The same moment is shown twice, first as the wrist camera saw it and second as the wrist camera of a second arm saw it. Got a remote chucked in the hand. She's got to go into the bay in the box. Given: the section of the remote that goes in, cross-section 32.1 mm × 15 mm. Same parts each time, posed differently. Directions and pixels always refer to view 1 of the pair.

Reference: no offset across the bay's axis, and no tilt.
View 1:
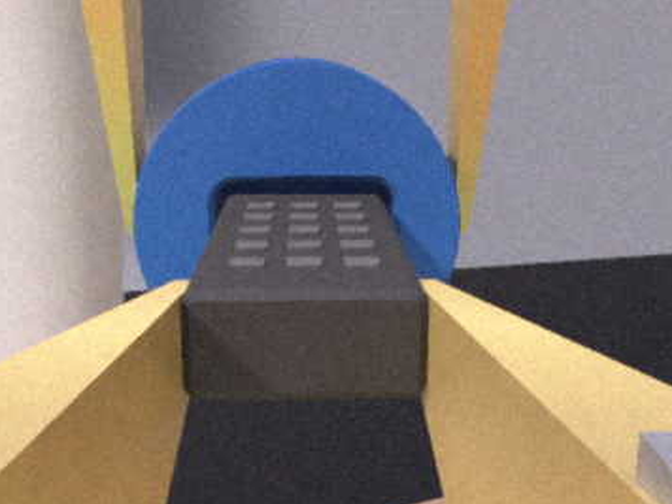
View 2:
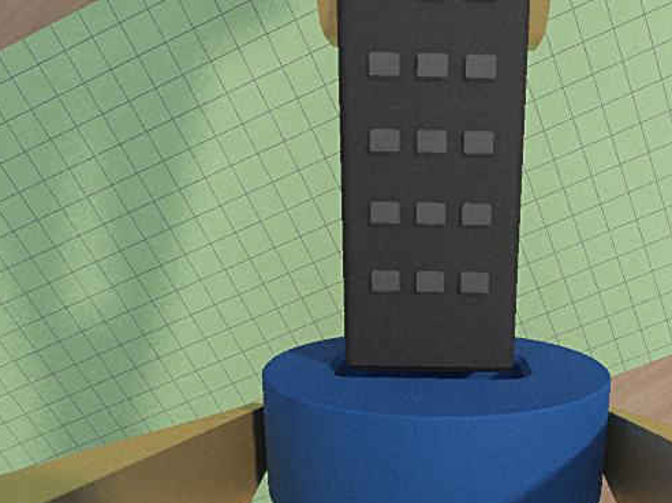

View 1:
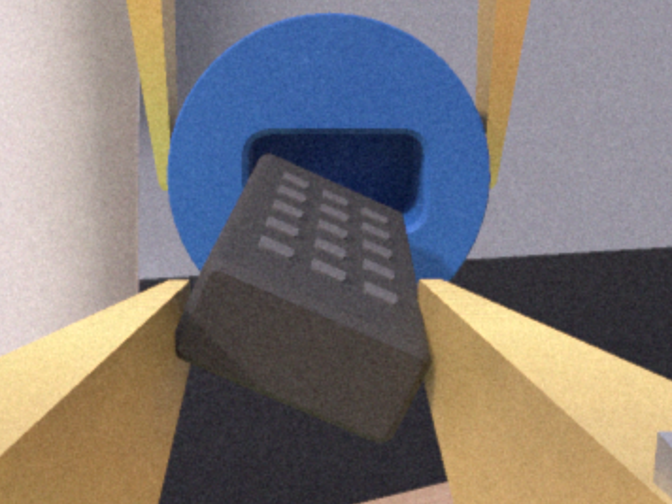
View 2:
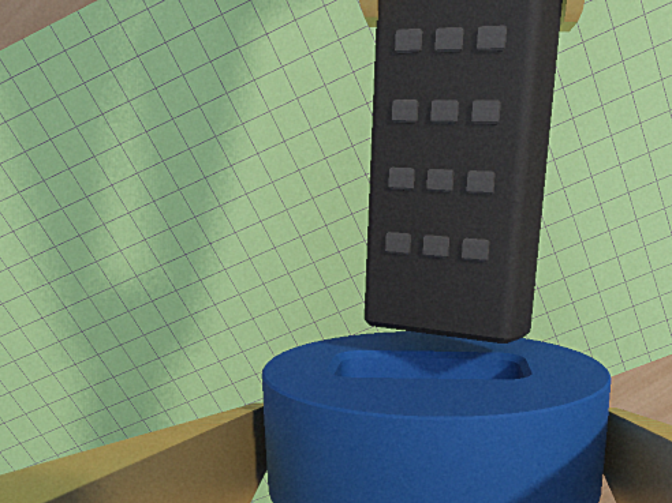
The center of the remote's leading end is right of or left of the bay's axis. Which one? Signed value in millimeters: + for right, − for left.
-3.3
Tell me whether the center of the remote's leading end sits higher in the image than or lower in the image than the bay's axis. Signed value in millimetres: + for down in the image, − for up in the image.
6.0
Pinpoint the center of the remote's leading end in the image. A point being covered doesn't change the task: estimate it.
x=321, y=215
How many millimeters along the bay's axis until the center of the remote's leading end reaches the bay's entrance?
5.4 mm

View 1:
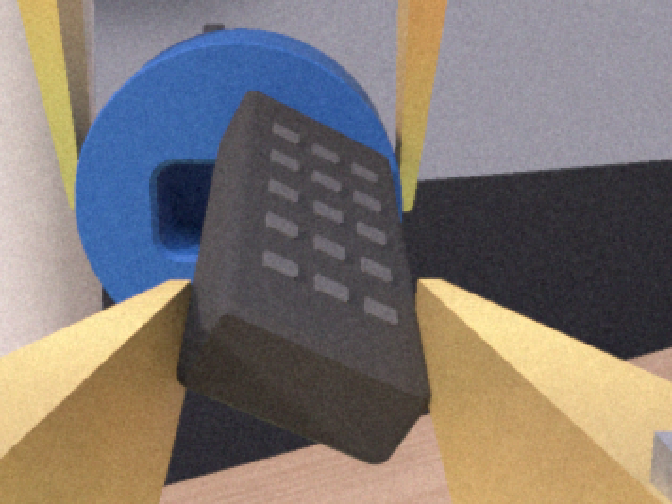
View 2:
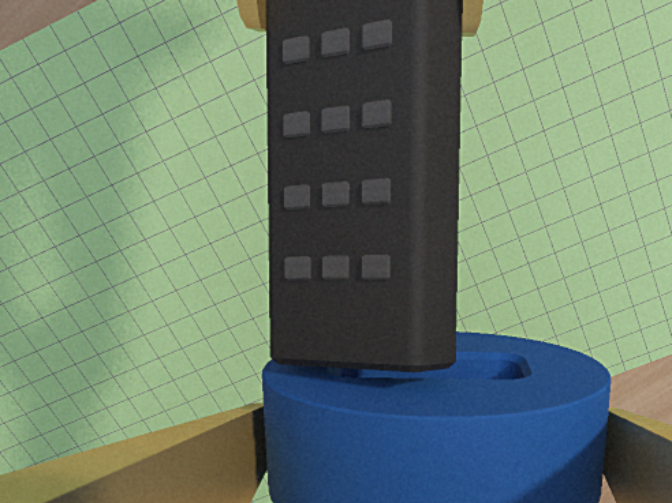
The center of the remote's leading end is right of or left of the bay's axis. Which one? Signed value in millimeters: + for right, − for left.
12.1
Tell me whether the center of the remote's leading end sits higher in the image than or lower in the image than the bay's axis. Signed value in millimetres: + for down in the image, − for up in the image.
-12.7
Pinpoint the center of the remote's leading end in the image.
x=304, y=152
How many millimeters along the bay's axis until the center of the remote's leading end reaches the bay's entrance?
2.6 mm

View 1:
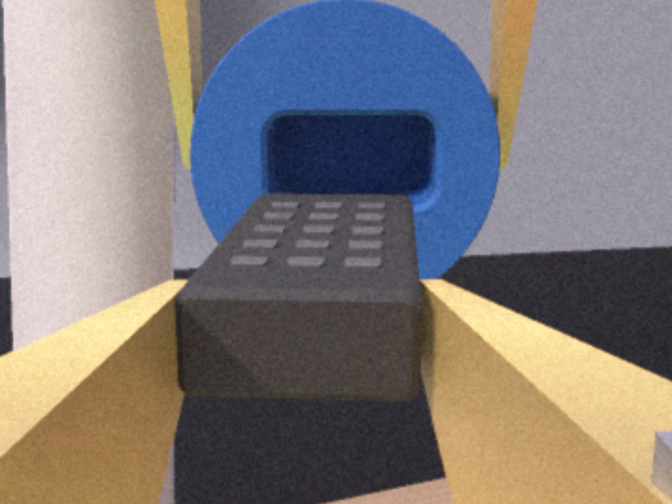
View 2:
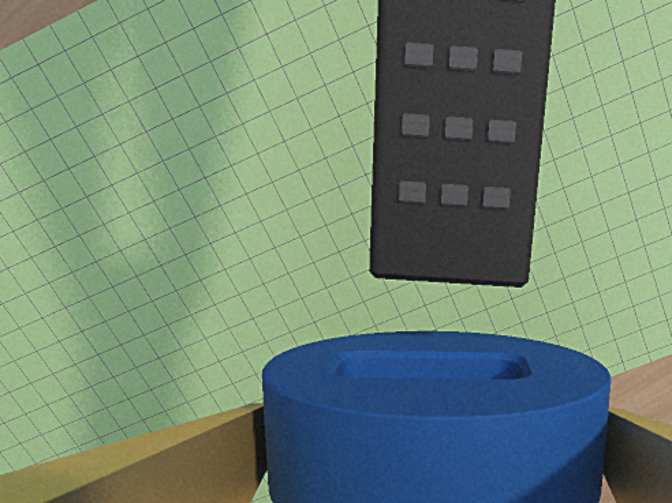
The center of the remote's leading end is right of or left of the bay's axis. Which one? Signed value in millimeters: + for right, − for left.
-3.5
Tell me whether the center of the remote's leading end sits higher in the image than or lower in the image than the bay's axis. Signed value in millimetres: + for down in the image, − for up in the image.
12.1
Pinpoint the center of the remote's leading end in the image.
x=333, y=229
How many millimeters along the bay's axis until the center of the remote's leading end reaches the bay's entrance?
15.3 mm

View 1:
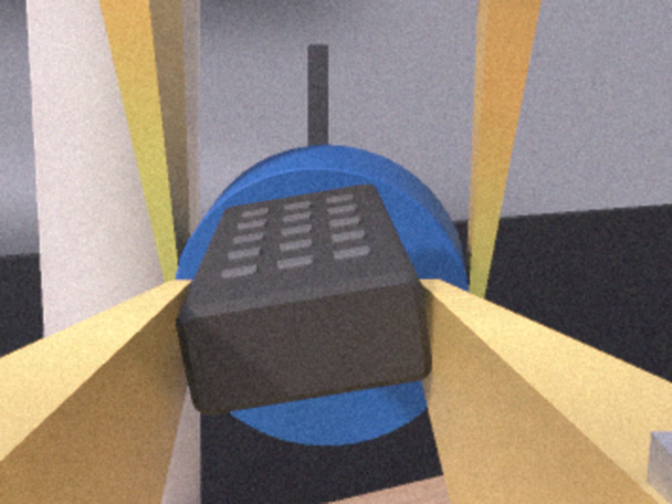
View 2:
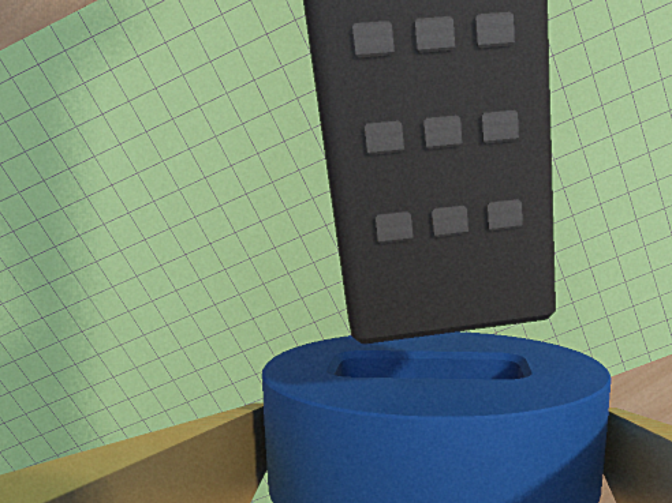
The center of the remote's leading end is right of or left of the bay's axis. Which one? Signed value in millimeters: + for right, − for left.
-9.5
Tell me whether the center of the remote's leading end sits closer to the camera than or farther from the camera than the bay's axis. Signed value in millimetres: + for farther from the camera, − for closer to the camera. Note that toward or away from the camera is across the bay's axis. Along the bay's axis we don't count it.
-22.3
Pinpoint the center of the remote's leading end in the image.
x=304, y=229
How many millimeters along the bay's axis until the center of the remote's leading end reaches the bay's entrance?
13.2 mm
